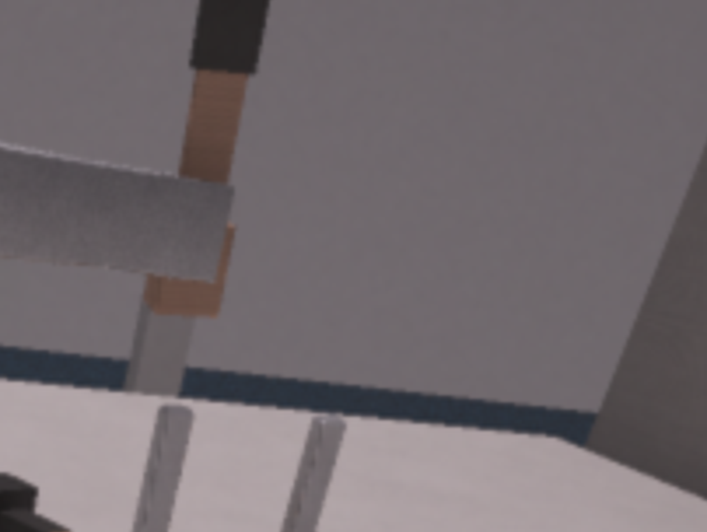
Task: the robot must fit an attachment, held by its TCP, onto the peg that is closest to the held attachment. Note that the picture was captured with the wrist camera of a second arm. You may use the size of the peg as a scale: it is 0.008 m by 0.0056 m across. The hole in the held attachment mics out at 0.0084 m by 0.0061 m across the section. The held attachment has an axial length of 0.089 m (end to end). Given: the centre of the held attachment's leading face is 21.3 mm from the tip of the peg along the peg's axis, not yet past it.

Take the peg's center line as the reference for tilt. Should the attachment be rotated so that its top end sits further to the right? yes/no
yes
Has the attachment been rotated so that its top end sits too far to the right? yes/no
no
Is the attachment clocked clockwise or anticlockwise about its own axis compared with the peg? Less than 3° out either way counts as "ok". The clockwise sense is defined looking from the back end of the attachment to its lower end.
Clockwise
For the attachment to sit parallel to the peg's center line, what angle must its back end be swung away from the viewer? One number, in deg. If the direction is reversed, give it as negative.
7
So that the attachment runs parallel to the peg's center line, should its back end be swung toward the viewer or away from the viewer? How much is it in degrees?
Away, 7°
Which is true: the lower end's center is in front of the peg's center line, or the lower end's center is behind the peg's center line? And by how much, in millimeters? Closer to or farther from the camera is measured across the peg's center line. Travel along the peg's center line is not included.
Can't tell exactly from this view: somewhere between 16.0 mm in front and 2.0 mm behind. A closer look or another angle would help.
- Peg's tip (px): (177, 406)
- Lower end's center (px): (180, 309)
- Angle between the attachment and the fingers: 86°
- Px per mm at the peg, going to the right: 4.2
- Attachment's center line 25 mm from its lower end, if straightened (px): (206, 186)
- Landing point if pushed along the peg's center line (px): (159, 404)
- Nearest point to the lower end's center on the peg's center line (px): (198, 311)
